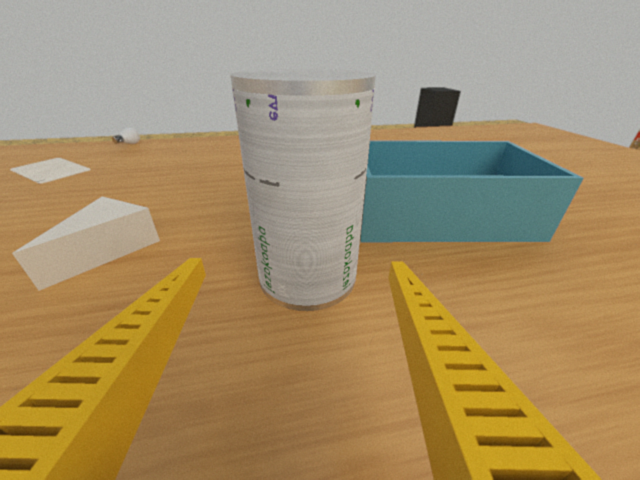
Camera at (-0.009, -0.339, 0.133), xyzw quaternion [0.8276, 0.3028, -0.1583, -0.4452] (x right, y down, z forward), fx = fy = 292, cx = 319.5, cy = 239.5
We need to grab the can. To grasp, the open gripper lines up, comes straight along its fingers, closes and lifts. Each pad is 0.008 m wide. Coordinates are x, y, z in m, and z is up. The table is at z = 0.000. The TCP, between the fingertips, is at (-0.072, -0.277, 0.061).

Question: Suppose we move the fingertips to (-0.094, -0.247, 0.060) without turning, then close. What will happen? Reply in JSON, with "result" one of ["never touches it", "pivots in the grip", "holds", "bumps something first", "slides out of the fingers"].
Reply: {"result": "slides out of the fingers"}

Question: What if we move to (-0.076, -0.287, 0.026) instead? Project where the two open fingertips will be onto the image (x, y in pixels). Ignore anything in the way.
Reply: (195, 335) and (359, 338)

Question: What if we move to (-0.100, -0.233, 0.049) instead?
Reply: (250, 224) and (379, 226)

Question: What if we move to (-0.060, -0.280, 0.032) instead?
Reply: (229, 335) and (402, 338)

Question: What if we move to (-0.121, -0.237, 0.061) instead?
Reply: (220, 197) and (348, 199)

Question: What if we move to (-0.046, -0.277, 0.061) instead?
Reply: (245, 297) and (457, 301)

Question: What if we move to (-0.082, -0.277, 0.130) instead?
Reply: (129, 55) and (391, 58)

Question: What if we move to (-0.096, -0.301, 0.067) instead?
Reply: (107, 258) and (302, 261)
